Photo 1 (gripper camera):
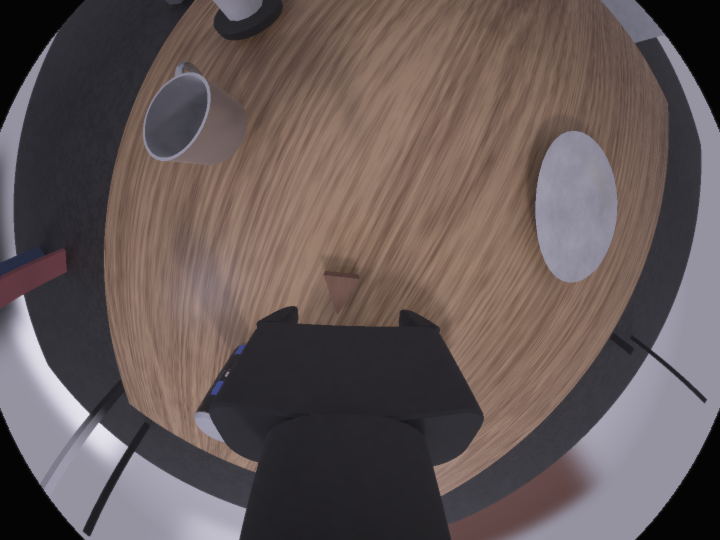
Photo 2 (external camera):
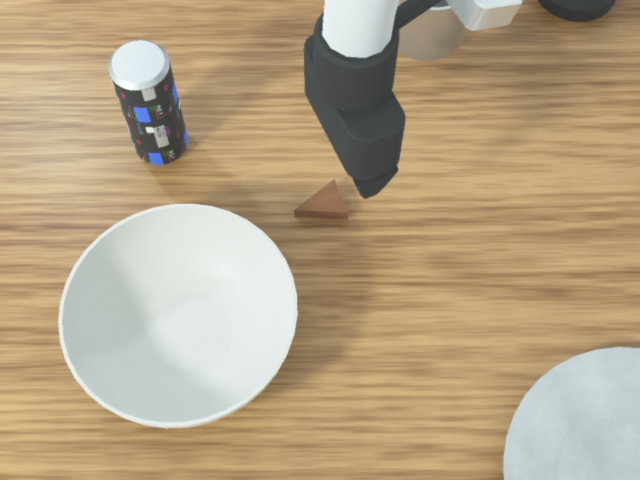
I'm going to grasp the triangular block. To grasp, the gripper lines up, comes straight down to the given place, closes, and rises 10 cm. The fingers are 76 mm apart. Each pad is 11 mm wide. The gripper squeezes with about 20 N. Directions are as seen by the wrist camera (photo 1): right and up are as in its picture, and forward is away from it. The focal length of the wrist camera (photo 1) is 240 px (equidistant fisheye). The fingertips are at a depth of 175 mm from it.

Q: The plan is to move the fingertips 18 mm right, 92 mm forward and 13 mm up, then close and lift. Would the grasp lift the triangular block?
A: No

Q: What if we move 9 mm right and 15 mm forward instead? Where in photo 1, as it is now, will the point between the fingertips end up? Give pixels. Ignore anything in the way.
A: (361, 312)
